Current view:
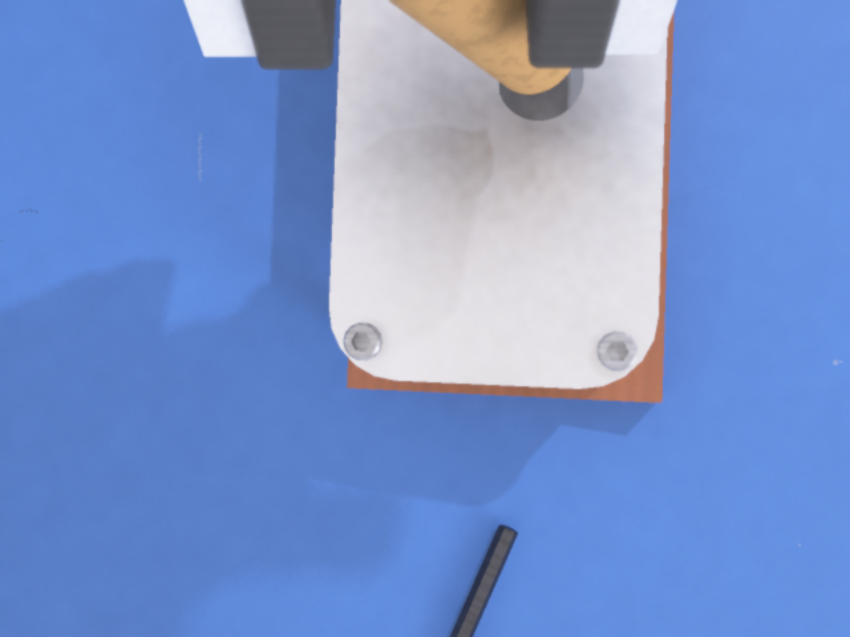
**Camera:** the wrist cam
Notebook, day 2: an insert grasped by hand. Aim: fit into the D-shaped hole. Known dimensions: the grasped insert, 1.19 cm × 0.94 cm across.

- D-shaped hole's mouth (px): (540,78)
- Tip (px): (535,48)
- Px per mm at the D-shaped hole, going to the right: 7.1
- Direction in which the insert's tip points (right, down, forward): [0.47, 0.06, 0.88]
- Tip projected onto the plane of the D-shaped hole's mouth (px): (540,79)
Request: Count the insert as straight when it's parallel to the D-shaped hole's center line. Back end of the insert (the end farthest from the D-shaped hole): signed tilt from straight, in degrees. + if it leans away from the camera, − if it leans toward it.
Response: 5°
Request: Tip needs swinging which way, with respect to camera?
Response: Away from the camera.
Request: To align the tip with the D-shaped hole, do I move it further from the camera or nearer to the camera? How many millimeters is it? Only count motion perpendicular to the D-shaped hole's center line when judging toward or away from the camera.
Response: 0 mm
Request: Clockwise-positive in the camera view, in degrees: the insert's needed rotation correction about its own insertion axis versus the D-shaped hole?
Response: 3°
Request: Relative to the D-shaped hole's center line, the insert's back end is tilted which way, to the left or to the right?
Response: Left
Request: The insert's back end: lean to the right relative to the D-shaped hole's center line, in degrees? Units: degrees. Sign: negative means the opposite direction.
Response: -18
